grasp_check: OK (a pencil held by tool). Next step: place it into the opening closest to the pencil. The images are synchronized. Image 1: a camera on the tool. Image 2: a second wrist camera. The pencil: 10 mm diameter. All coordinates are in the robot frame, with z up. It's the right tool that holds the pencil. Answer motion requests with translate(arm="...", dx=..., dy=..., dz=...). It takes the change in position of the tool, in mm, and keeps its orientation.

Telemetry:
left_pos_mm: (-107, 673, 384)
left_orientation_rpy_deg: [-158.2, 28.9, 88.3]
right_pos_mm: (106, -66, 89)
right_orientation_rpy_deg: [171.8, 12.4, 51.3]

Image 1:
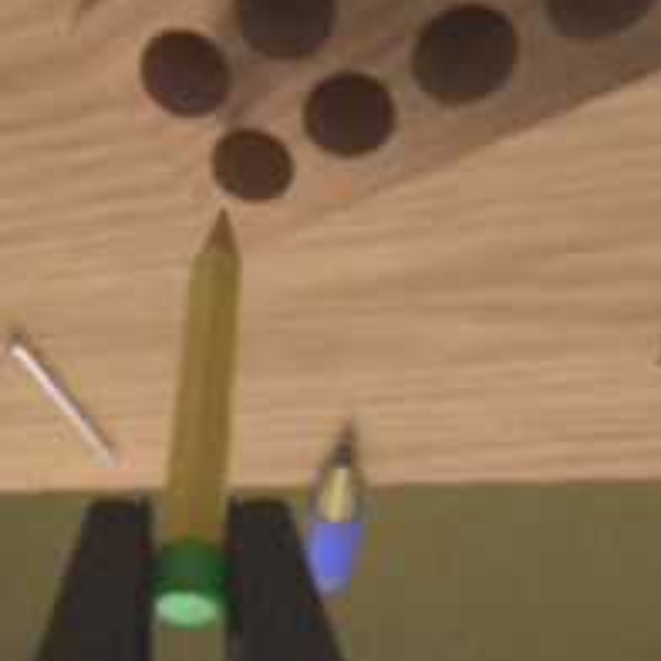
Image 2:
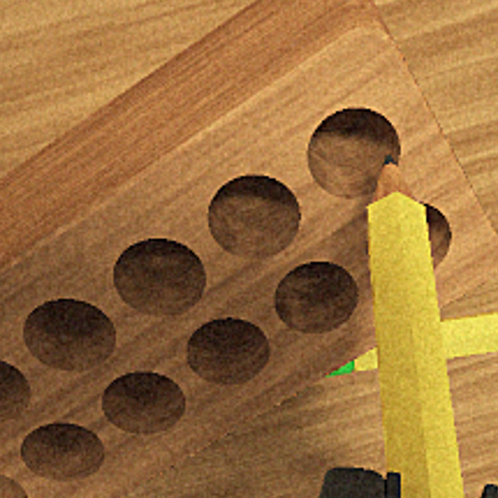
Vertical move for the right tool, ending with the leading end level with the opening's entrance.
translate(arm="right", dx=0, dy=0, dz=-8)
